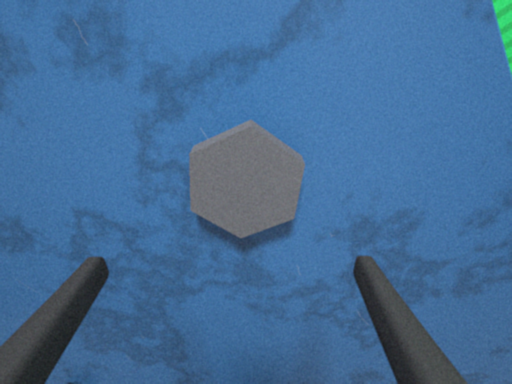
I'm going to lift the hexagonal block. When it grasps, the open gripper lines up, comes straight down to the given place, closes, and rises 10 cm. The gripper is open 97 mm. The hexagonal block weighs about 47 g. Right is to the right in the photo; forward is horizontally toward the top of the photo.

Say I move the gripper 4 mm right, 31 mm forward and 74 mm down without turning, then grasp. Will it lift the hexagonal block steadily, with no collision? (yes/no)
no
